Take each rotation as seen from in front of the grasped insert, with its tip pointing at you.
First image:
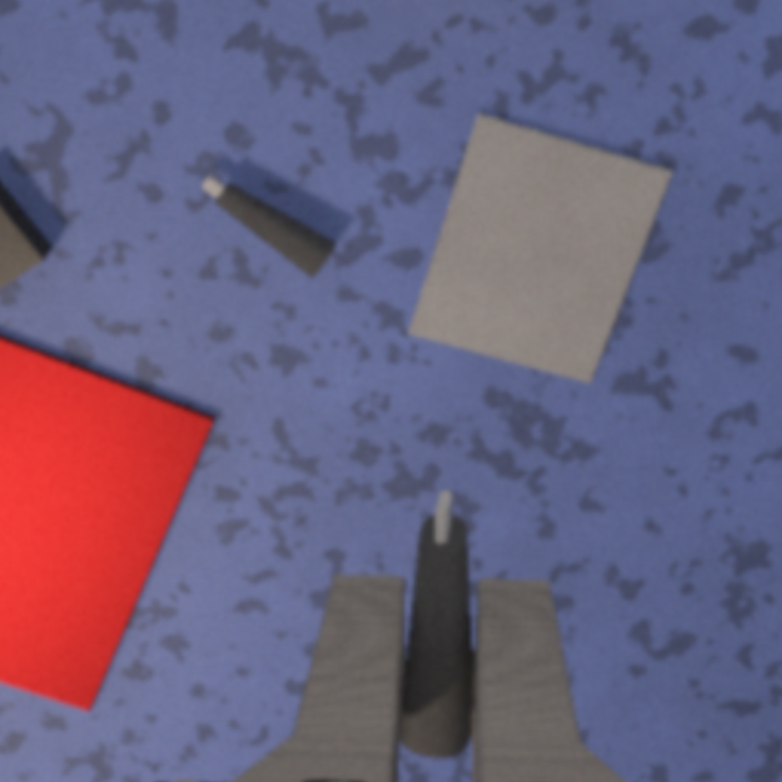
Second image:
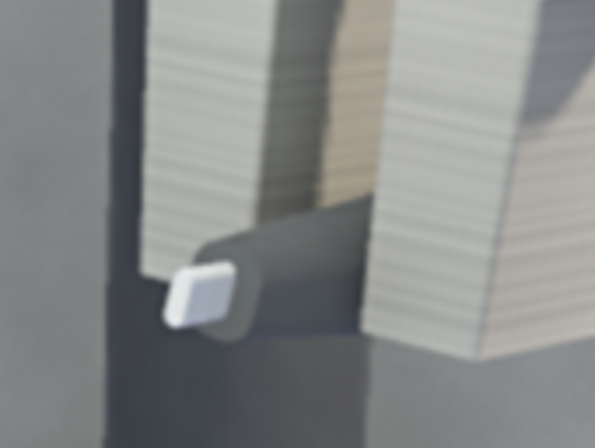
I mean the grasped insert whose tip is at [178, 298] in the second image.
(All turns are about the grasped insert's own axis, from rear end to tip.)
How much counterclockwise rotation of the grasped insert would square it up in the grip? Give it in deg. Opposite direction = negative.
9.7
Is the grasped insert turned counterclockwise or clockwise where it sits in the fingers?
Clockwise
